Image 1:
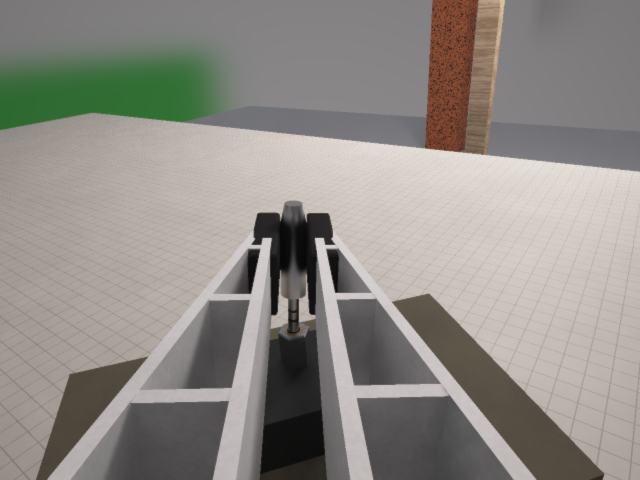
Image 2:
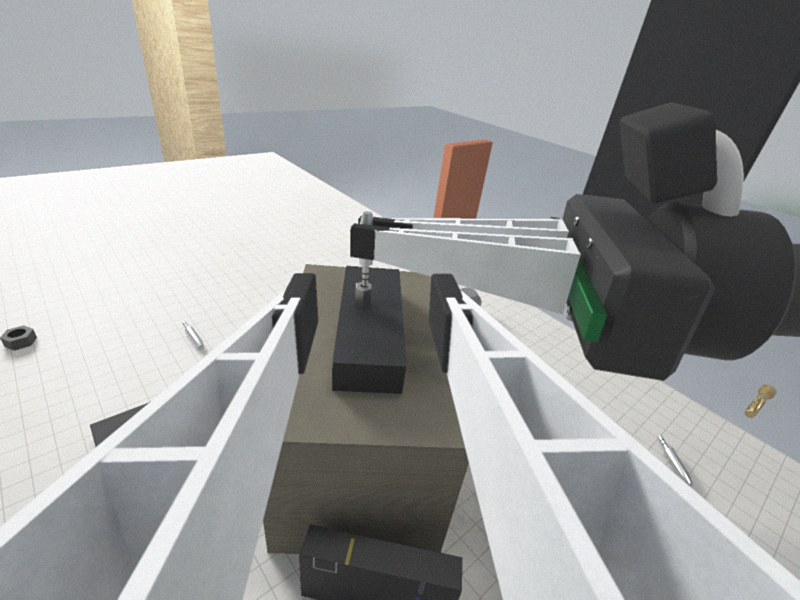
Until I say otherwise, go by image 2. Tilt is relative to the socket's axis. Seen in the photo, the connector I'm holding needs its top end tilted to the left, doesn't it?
No
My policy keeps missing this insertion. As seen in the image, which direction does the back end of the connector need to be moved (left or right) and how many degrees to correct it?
Right, 1.7 degrees
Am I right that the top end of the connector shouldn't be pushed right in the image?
No
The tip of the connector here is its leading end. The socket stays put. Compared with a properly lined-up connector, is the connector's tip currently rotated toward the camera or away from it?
The tip is rotated 5.3° toward the camera.
